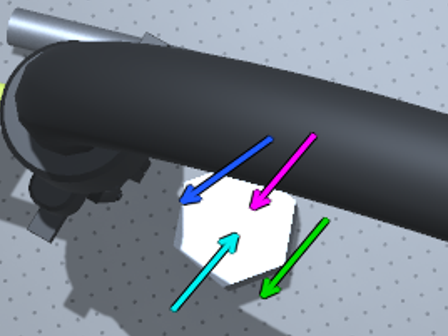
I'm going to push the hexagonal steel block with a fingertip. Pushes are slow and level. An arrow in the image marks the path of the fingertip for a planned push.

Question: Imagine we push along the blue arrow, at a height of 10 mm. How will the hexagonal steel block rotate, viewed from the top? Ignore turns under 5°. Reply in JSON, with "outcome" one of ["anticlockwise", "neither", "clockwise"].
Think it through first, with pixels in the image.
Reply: The push goes from [269, 138] to [183, 200].
In the image, it goes mostly left.
The center of mass is at [237, 226].
The push's line passes above the center of mass.
Pushing left, above the center of mass, turns it counterclockwise.
Answer: {"outcome": "anticlockwise"}
